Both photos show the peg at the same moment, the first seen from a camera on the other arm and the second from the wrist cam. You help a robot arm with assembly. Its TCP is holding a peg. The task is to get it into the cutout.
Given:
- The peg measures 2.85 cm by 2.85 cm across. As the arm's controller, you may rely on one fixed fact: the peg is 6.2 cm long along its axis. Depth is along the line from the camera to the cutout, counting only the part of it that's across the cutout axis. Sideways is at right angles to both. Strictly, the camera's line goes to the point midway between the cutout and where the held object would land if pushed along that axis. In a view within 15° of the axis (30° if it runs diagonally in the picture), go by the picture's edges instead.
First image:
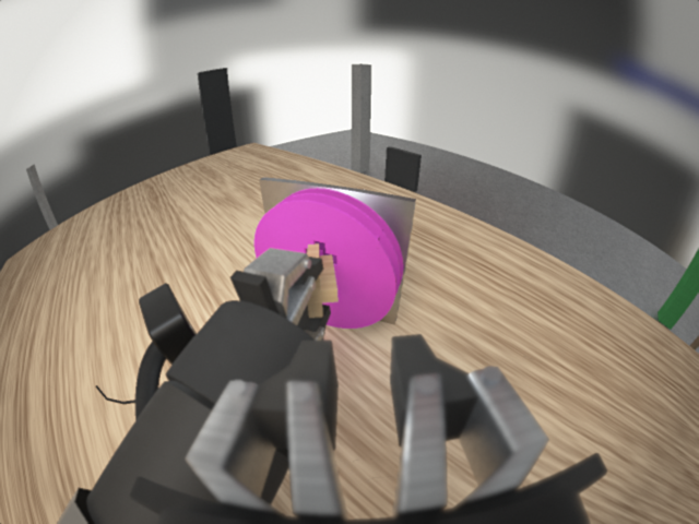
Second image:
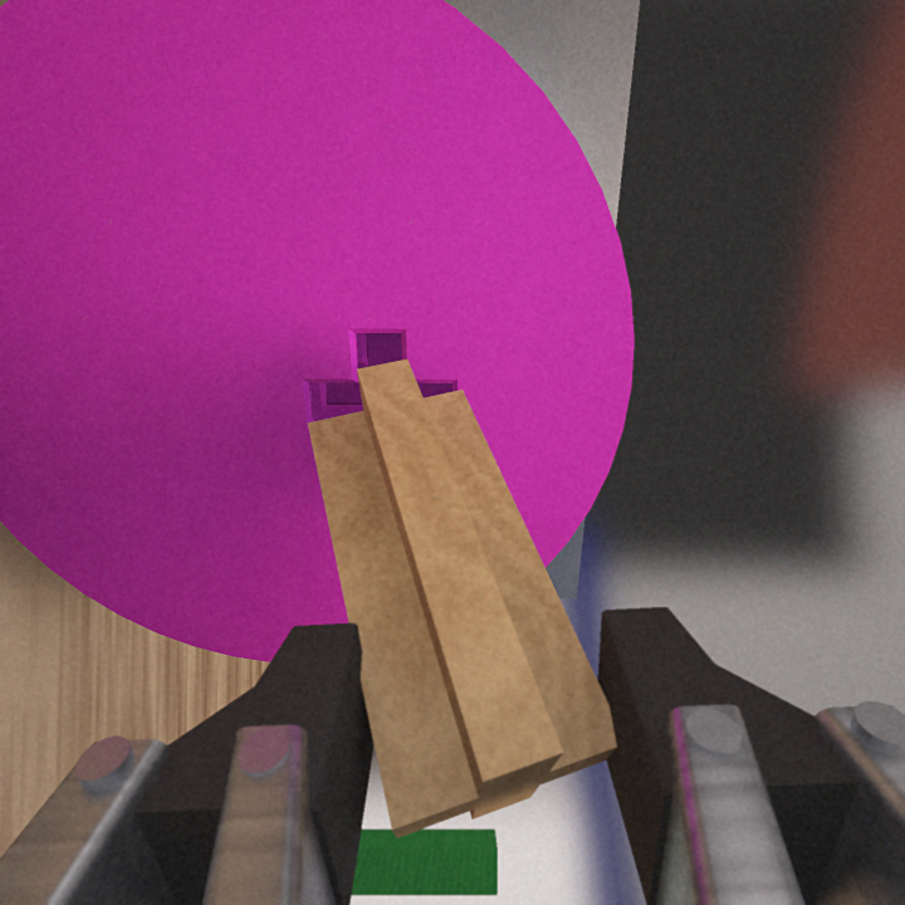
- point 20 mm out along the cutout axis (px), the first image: (309, 271)
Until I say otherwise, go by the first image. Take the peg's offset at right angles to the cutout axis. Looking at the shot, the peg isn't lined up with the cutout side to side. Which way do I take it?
Right
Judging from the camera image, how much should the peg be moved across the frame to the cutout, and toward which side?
1.5 mm toward the right
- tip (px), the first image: (314, 261)
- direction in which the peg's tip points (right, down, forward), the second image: [-0.30, -0.74, 0.60]
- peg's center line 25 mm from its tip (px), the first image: (314, 273)
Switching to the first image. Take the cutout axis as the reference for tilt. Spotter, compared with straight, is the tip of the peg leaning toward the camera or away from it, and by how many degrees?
Away from the camera, 31°
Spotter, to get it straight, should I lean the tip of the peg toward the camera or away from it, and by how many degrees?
Toward the camera, 31°
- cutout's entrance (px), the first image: (320, 256)
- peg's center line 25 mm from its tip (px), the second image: (425, 533)
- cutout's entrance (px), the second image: (381, 405)
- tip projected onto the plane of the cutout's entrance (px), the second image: (394, 405)
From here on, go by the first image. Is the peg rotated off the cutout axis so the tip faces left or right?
left
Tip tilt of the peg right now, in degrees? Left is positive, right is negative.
+12°
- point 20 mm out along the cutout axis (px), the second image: (367, 442)
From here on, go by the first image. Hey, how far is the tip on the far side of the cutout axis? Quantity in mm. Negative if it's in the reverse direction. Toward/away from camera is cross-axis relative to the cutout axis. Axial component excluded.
-2.2
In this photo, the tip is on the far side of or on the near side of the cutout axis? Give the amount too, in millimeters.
2.2 mm to the near side
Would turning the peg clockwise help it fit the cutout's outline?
Yes.
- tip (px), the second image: (389, 422)
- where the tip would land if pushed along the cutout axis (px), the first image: (320, 254)
